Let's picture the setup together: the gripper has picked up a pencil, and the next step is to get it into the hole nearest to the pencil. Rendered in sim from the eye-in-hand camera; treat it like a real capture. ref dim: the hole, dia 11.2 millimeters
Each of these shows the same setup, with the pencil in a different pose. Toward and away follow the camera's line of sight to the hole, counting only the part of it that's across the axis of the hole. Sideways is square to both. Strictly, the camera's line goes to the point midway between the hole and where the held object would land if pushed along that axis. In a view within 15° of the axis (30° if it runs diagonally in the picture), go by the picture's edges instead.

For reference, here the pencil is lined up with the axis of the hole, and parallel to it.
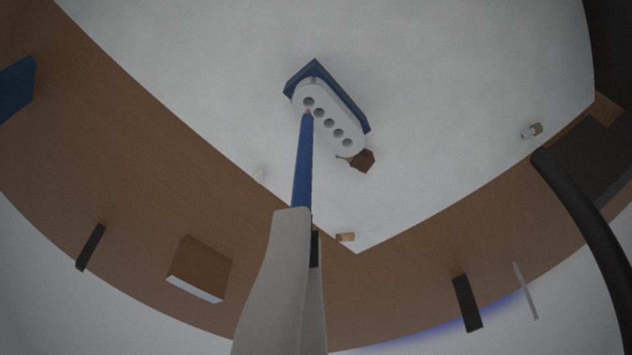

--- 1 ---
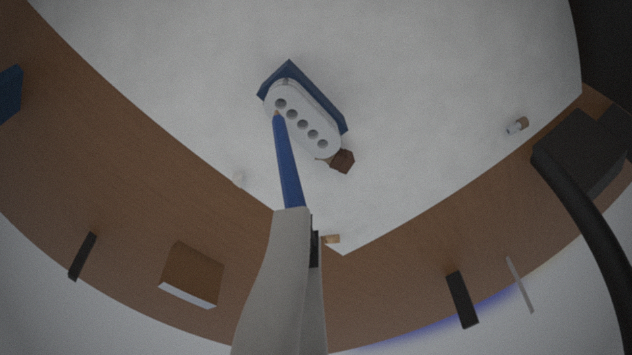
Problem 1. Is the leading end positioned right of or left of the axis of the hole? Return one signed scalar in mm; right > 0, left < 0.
-3.2
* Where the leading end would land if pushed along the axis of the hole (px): (277, 105)

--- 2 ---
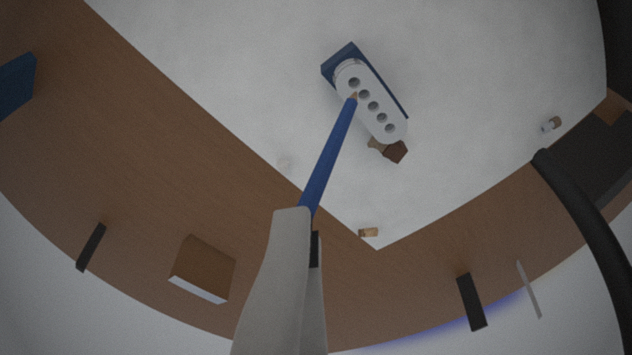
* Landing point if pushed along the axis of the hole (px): (354, 85)
